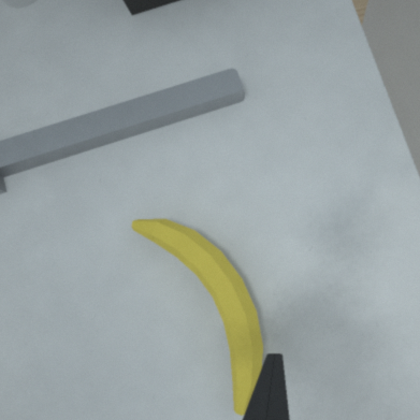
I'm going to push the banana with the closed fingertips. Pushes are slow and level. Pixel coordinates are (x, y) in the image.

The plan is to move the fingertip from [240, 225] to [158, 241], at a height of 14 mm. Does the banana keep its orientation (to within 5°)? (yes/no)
no

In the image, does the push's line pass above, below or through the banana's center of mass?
Above it

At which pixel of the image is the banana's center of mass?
[216, 294]

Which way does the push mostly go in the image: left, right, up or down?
left
